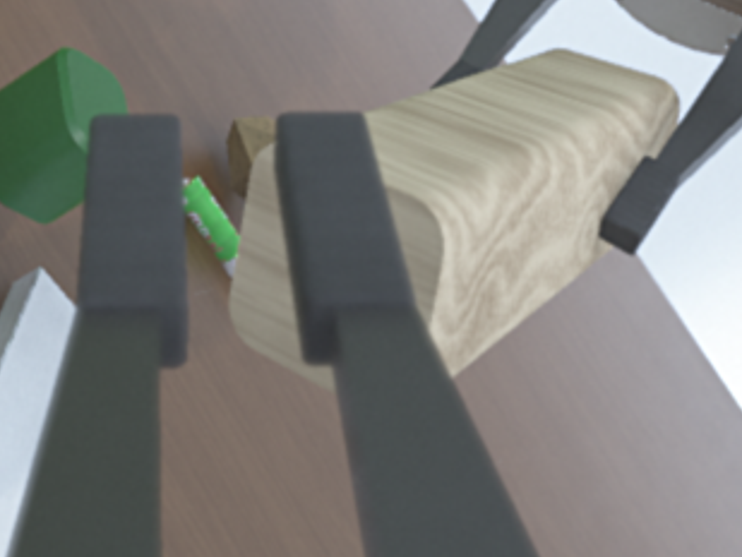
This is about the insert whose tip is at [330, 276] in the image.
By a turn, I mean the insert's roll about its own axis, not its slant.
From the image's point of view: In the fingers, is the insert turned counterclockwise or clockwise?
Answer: counterclockwise
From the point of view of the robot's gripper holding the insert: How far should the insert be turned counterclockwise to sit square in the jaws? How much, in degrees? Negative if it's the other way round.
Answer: 9.8
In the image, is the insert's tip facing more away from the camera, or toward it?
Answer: toward
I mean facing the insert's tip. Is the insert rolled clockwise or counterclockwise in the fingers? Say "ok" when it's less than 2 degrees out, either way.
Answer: counterclockwise
